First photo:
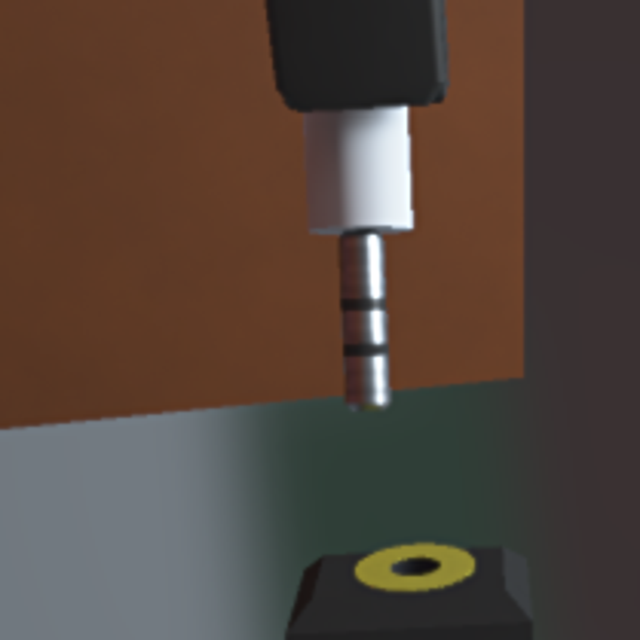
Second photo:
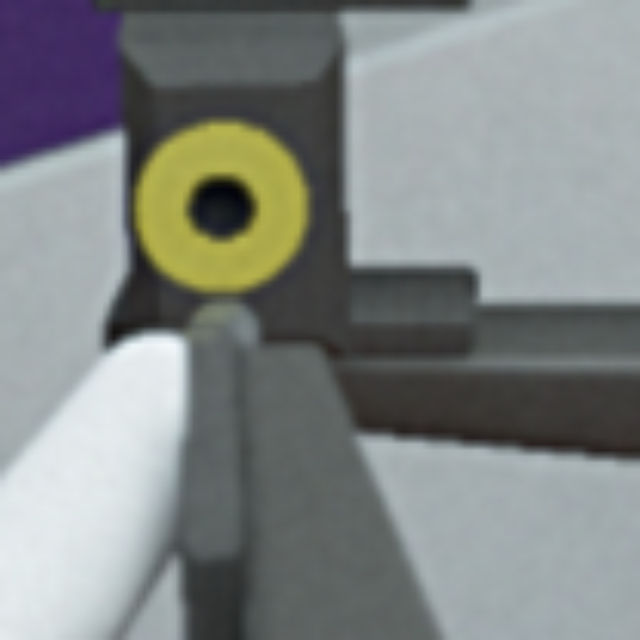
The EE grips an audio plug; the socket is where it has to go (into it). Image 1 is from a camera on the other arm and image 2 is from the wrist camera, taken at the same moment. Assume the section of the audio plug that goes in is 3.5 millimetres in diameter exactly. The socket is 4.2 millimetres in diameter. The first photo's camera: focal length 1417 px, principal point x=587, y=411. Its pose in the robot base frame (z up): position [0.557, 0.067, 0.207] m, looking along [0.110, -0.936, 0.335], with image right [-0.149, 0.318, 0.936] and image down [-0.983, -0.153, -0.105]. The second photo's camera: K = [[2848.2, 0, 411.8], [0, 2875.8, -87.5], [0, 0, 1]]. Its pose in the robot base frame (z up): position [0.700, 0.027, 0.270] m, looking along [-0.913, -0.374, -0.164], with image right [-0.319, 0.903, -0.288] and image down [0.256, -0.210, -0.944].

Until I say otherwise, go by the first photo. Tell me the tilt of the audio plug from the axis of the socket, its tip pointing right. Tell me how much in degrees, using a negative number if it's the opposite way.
-1
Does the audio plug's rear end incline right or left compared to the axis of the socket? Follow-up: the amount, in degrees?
Right, 1°
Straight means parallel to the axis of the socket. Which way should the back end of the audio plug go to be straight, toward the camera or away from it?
Toward the camera, by 13°.
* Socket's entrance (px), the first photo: x=415, y=567
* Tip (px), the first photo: x=368, y=409
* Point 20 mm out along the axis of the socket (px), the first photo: x=400, y=326
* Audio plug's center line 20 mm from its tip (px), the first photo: x=357, y=153
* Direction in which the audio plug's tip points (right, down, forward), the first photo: [0.04, 1.00, 0.05]
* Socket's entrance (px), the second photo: x=221, y=207
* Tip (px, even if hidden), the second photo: x=228, y=330
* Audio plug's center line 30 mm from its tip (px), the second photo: x=70, y=545
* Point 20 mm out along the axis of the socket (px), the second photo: x=225, y=313
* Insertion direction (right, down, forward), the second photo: [-0.08, -0.16, 0.98]
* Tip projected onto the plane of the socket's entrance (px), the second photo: x=225, y=257
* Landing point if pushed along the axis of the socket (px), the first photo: x=378, y=569
